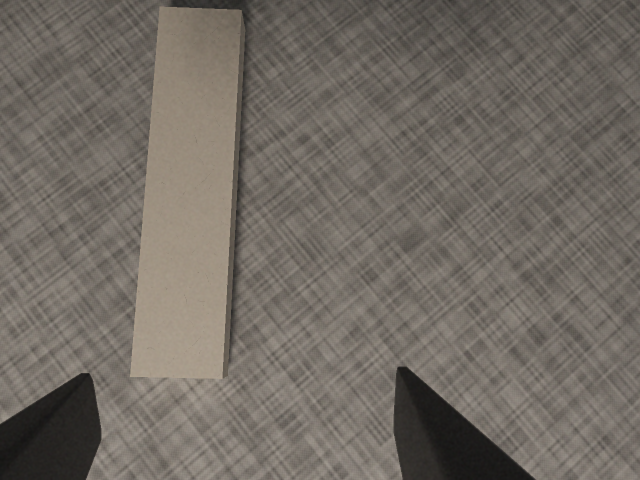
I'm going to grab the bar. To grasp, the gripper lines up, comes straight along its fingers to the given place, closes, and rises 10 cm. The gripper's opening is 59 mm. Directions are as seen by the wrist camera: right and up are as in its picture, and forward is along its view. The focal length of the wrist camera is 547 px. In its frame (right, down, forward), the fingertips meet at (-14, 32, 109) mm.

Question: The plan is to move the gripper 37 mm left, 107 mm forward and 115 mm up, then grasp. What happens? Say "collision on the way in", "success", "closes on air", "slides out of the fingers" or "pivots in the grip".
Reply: success

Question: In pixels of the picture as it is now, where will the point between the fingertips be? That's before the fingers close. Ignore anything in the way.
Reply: (190, 31)

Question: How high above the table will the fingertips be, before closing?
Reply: 10 mm

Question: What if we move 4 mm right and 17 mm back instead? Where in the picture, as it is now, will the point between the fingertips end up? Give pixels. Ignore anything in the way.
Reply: (259, 431)

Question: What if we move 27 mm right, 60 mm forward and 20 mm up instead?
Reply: (360, 279)

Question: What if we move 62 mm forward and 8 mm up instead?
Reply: (273, 316)

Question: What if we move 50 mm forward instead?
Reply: (270, 349)

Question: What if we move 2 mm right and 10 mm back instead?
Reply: (250, 418)

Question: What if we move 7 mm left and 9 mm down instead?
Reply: (210, 447)
